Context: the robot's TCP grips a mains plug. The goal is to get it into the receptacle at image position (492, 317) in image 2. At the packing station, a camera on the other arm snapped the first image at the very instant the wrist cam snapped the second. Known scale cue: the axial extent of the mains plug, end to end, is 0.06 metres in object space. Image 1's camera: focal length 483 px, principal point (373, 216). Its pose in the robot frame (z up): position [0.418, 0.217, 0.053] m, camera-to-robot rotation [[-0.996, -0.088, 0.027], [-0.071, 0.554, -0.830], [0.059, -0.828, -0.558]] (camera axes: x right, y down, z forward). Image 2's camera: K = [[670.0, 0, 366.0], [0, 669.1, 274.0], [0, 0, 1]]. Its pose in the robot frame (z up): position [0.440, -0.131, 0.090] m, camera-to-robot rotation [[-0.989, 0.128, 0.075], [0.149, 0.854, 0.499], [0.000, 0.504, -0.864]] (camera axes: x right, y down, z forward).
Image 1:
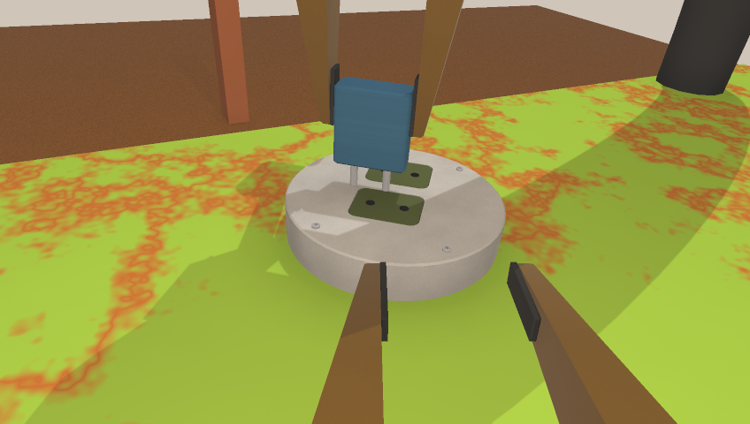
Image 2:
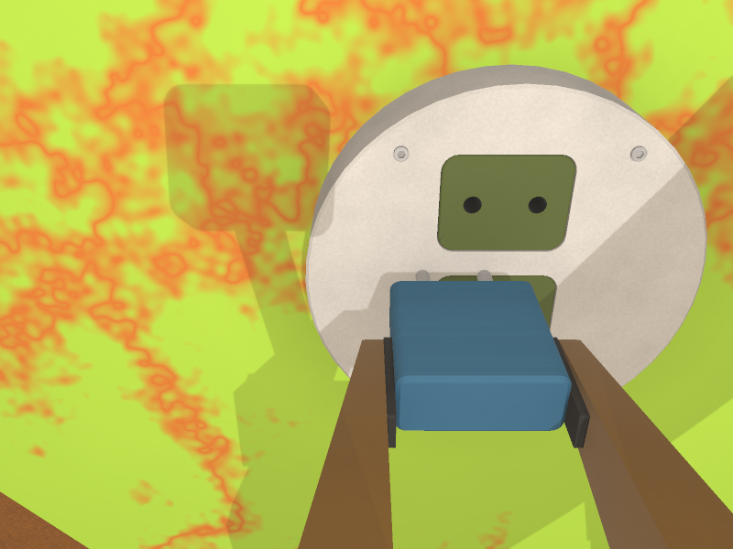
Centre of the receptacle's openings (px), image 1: (387, 205)
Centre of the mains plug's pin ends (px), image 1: (369, 187)
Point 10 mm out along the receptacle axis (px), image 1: (388, 189)
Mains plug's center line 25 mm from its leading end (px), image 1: (371, 148)
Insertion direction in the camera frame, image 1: [-0.06, 0.83, 0.56]
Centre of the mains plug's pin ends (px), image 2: (453, 275)
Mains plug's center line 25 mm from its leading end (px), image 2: (463, 320)
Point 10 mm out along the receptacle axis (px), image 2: (497, 335)
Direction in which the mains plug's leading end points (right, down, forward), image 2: [0.00, -0.51, 0.86]
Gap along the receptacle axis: 0.2 mm
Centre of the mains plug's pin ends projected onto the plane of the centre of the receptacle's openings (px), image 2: (453, 275)
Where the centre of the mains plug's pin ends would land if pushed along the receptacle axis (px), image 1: (369, 187)
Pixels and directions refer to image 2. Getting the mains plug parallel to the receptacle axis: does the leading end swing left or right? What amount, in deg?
0.1° left
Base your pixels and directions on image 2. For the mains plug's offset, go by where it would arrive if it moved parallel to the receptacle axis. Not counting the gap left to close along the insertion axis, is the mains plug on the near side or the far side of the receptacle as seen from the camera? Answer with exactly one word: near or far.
near
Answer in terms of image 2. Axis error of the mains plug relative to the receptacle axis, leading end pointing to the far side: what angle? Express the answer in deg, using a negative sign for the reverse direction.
-0.1
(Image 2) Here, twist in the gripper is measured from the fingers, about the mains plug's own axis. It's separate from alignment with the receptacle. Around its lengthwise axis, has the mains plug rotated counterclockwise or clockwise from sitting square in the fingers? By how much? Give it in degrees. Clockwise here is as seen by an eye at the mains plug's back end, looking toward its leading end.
0.0°
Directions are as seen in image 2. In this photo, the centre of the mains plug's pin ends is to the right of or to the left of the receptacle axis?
Left
